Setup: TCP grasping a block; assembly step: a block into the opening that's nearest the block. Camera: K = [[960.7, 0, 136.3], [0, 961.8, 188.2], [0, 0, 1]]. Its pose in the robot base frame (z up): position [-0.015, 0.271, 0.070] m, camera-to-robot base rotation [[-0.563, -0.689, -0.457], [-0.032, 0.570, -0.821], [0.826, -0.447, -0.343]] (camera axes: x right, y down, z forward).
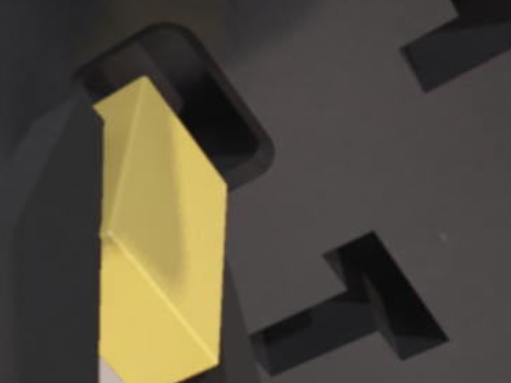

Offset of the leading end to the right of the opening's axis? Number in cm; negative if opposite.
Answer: -0.26
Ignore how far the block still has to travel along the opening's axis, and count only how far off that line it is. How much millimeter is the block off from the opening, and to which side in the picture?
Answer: 2.6 mm to the left
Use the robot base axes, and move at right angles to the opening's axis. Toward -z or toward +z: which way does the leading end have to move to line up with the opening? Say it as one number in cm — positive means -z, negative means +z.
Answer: -0.31
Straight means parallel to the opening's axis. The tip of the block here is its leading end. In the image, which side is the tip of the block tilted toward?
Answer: Right
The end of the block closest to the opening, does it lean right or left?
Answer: It leans right.
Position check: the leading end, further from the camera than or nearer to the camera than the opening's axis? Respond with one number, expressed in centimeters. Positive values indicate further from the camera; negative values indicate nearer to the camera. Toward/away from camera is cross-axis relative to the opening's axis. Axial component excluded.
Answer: +0.17
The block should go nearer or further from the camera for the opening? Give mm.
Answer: Nearer, 1.7 mm.
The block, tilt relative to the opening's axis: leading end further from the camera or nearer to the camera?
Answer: Further
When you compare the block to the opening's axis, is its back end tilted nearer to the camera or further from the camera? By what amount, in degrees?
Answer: 5.9 degrees nearer
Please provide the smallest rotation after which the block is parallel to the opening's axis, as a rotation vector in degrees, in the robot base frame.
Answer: [2, 0, 8]
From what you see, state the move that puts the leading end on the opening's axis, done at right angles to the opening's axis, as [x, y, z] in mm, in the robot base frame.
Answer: [0.1, 0.0, 3.1]
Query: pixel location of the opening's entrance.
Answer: (173, 124)
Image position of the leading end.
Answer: (155, 150)
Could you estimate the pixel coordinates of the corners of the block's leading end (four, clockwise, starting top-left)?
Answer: (80, 112), (145, 74), (228, 186), (164, 219)
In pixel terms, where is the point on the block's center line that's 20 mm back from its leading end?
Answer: (140, 234)
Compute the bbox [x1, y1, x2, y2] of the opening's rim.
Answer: [73, 27, 268, 208]
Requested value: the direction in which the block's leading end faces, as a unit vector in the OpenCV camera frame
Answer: [0.10, -0.53, 0.84]
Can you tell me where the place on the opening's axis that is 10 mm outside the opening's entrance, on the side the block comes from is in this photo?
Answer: (176, 167)
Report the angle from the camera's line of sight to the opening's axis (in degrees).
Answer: 33.7
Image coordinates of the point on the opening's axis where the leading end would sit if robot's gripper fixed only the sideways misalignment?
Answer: (174, 139)
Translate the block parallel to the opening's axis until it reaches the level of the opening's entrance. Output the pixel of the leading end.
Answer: (154, 135)
